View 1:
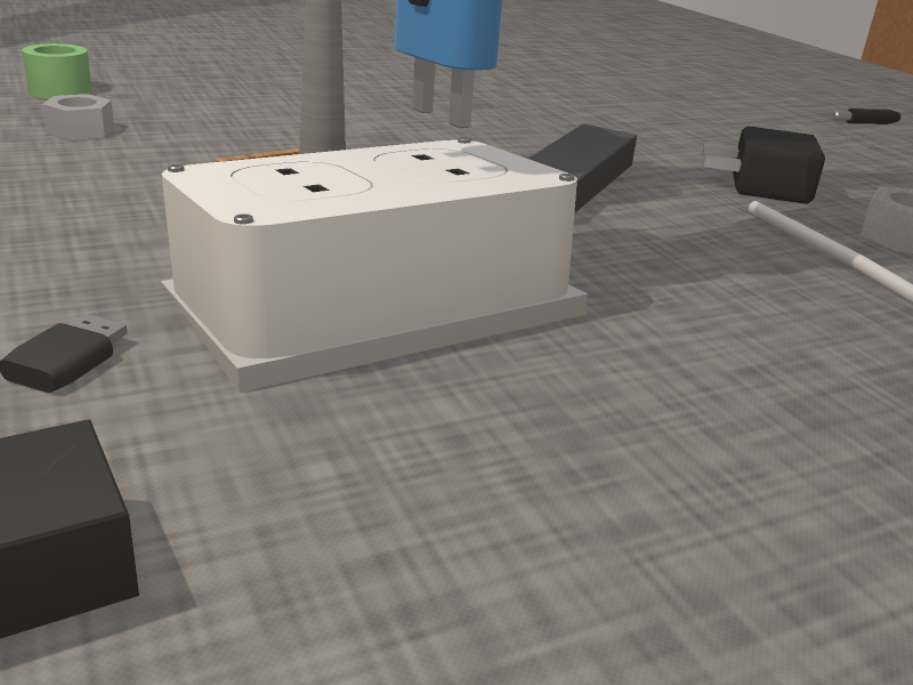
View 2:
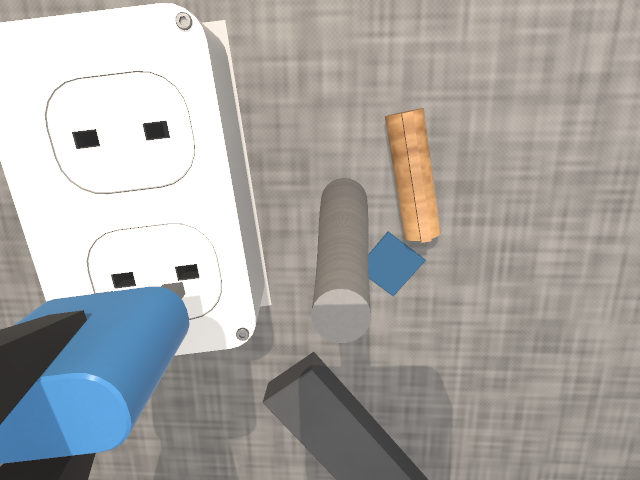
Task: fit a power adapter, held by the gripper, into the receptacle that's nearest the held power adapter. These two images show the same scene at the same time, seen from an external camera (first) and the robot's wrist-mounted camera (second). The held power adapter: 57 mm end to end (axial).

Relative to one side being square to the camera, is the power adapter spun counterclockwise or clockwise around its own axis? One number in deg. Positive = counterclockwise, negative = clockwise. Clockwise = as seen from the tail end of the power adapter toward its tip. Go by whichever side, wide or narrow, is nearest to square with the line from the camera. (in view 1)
+32.7
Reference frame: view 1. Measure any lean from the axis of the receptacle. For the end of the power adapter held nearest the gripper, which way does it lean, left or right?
right
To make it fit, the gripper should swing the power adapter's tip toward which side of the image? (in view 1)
Right
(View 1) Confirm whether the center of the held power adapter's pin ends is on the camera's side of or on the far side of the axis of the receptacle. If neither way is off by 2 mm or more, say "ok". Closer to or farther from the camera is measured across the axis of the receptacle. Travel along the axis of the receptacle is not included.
ok
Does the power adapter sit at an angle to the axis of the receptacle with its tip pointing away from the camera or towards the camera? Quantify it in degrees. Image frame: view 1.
Away, 1.2°
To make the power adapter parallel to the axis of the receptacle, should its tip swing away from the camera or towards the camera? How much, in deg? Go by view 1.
Towards, 1.2°
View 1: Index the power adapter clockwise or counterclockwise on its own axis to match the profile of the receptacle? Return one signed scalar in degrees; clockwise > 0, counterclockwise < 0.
+1.4
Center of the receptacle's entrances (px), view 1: [439, 164]
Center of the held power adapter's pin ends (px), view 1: [440, 118]
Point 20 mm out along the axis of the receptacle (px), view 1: [440, 100]
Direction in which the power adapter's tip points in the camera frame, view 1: [-0.08, 0.90, 0.43]
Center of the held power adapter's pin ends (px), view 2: [139, 292]
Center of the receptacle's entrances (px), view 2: [155, 276]
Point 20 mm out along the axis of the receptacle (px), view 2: [133, 300]
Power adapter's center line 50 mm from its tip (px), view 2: [39, 400]
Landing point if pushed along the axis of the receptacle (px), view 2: [155, 276]
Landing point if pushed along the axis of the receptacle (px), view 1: [439, 164]
